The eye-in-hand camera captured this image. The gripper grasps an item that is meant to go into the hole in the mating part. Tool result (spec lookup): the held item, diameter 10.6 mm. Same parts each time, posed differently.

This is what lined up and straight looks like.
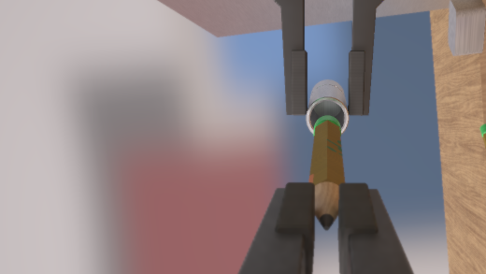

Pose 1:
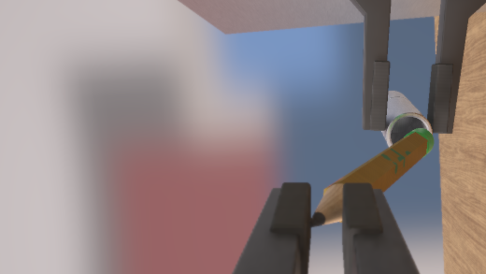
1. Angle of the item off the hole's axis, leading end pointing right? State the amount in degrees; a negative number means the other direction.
21

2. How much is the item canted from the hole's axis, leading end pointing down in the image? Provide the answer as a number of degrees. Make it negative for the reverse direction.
2

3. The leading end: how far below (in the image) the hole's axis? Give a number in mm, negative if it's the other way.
0.3

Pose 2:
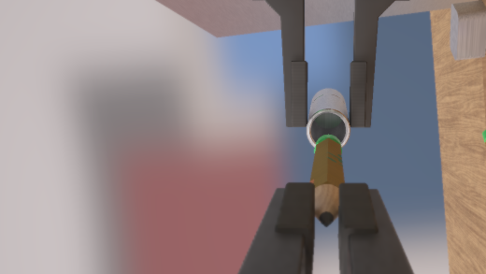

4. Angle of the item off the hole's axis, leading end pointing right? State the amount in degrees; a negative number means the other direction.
0

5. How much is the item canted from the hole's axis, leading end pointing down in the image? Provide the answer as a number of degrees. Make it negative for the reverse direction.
4

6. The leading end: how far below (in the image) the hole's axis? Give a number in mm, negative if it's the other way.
3.8

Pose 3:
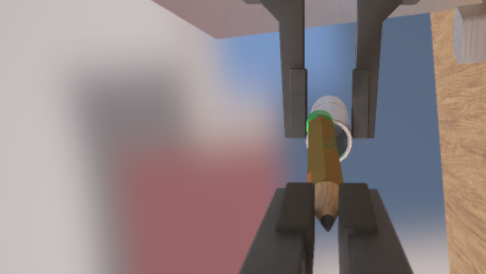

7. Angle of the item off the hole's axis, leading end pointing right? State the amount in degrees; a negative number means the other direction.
-2

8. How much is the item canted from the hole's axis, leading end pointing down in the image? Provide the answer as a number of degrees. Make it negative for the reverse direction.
-1

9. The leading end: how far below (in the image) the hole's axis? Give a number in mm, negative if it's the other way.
-8.0

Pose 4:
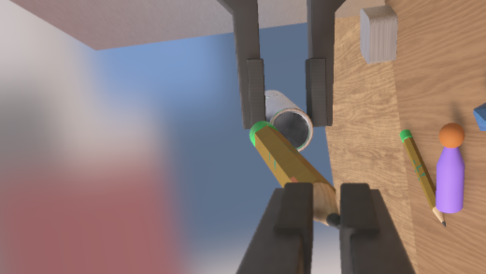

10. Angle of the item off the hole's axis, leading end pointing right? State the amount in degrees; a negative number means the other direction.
-3

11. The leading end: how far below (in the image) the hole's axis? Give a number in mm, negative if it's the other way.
0.0

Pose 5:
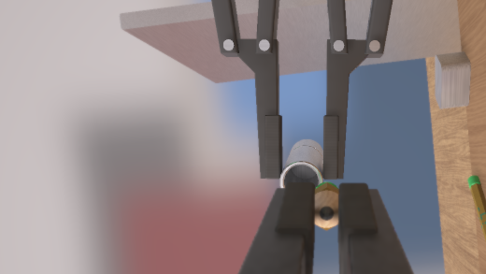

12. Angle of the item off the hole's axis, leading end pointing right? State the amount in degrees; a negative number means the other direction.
0

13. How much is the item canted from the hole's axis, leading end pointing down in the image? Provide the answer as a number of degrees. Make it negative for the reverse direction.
11

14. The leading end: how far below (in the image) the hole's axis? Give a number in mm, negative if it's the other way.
2.0

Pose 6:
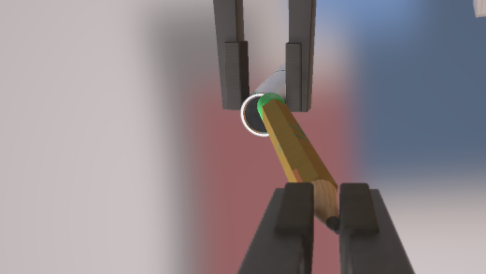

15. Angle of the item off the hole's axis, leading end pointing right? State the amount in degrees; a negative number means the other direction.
-20

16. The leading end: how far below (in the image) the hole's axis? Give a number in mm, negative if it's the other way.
-7.5
